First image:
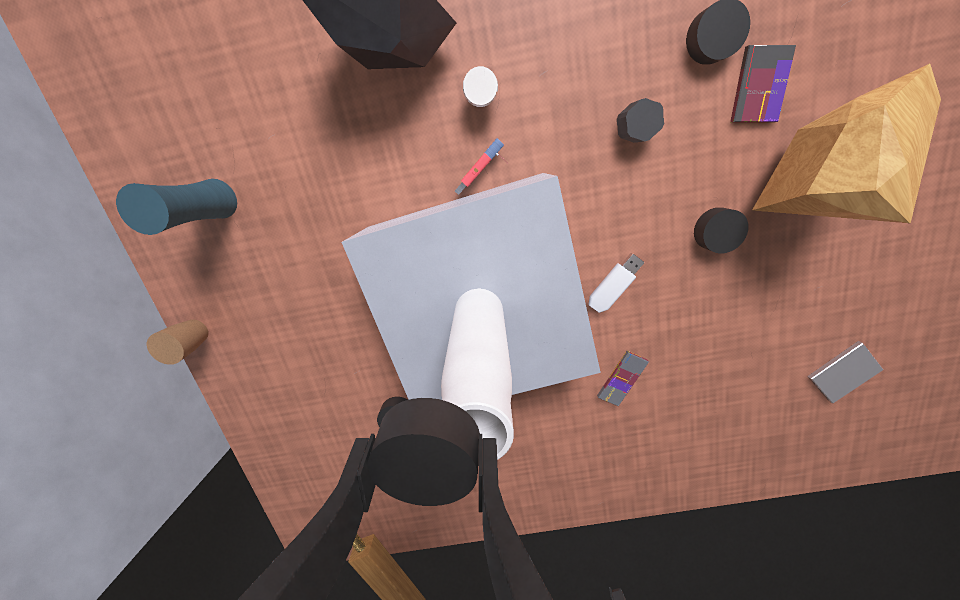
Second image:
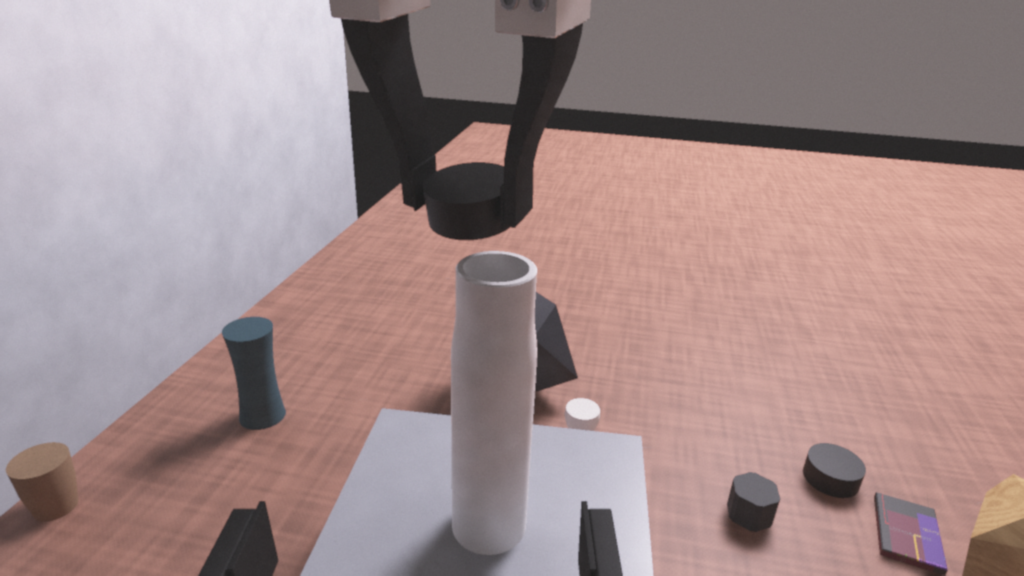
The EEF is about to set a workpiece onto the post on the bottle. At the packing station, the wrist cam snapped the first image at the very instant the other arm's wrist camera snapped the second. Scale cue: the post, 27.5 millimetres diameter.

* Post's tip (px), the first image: [475, 436]
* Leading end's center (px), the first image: [430, 434]
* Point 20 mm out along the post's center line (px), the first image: [473, 480]
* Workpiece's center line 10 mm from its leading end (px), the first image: [424, 461]
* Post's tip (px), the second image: [496, 267]
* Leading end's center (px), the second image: [473, 217]
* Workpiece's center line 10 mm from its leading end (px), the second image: [470, 191]
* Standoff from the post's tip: 12 mm
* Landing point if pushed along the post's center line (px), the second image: [473, 248]
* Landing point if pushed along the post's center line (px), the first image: [434, 411]

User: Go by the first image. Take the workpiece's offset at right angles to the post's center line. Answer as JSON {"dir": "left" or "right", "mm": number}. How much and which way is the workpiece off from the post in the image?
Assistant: {"dir": "left", "mm": 15}

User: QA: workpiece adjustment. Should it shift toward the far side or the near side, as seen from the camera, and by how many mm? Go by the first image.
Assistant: Far side, 9 mm

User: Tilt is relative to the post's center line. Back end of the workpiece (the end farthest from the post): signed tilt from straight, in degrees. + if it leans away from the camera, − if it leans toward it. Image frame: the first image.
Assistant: 10°

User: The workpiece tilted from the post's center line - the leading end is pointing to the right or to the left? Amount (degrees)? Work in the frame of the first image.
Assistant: 1° right

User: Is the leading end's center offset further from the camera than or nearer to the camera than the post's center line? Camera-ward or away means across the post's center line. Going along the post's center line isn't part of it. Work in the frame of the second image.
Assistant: Further
